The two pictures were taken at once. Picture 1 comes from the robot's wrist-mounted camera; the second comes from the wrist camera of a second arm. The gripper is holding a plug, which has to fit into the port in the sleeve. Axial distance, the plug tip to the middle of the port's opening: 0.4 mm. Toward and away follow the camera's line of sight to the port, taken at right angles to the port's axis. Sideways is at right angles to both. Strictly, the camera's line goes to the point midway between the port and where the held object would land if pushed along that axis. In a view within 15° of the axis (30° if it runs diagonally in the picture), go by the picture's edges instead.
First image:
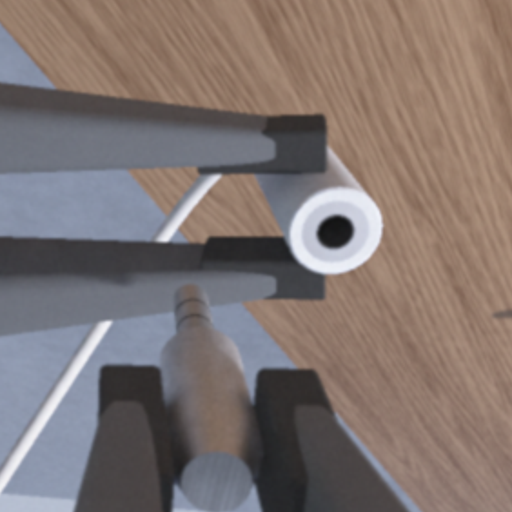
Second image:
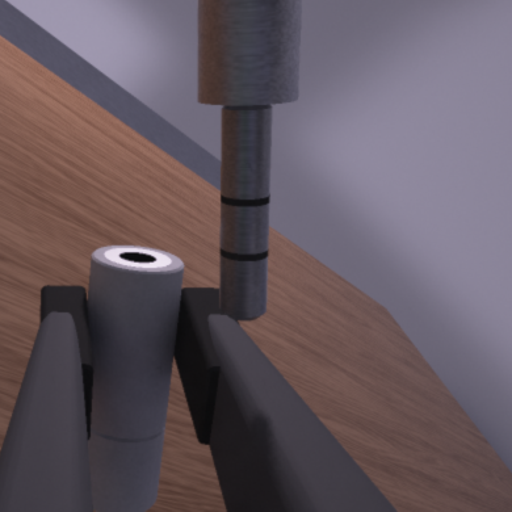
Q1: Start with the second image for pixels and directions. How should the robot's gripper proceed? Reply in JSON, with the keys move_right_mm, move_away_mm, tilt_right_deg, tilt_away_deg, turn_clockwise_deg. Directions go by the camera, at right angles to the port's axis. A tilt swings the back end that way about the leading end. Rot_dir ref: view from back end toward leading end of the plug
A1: {"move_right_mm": -17.1, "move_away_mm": 22.9, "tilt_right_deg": 6, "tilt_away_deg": 4, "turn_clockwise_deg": 0}
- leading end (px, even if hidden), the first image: [190, 298]
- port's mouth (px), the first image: [335, 232]
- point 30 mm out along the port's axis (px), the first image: [384, 309]
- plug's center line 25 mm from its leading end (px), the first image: [197, 352]
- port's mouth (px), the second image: [137, 257]
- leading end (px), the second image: [242, 314]
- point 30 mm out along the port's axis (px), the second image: [154, 89]
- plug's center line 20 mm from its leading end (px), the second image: [245, 175]
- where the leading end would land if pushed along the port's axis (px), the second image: [242, 317]
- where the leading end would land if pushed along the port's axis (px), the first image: [189, 297]

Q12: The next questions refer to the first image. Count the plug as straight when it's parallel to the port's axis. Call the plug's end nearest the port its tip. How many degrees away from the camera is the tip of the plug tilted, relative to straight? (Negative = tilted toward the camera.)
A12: 7°
